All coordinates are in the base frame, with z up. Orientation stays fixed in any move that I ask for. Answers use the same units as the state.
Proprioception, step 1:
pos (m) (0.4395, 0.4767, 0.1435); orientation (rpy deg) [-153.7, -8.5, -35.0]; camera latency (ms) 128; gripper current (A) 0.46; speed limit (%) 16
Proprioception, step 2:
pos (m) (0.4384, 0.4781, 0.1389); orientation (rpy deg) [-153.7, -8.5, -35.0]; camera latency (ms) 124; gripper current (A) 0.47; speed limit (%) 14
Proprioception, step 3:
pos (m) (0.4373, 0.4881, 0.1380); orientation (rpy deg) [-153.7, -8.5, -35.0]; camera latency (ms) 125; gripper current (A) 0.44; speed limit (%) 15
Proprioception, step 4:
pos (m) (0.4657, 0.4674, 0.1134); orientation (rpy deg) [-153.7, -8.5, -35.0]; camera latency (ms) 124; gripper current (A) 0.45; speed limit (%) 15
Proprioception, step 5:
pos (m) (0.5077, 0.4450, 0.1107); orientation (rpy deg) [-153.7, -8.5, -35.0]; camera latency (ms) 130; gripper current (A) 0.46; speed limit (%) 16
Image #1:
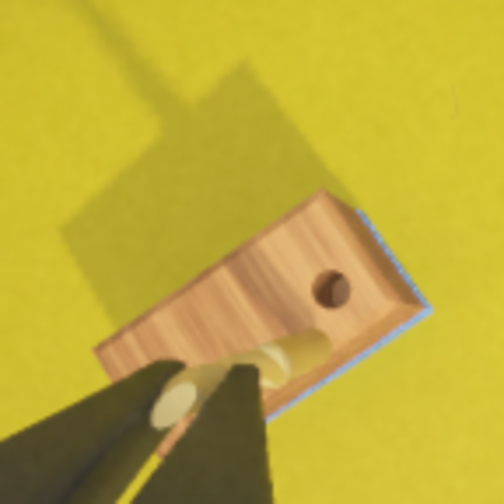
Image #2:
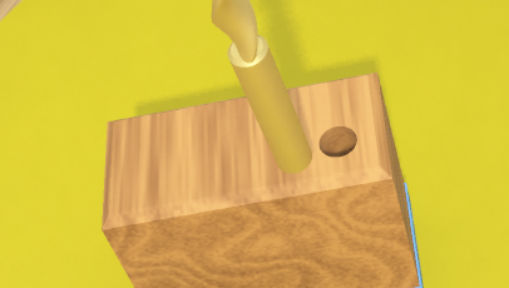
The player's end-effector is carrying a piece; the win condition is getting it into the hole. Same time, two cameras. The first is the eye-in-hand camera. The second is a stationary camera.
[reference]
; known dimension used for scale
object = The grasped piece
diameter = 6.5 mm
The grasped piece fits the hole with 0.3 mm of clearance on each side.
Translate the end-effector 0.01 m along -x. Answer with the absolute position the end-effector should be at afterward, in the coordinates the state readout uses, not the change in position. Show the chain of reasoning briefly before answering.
Now at (0.5077, 0.4450, 0.1107)
Move by (-0.0100, 0.0000, 0.0000)
x: 0.5077 - 0.0100 = 0.4977
y: 0.4450 + 0.0000 = 0.4450
z: 0.1107 + 0.0000 = 0.1107
=> (0.4977, 0.4450, 0.1107)
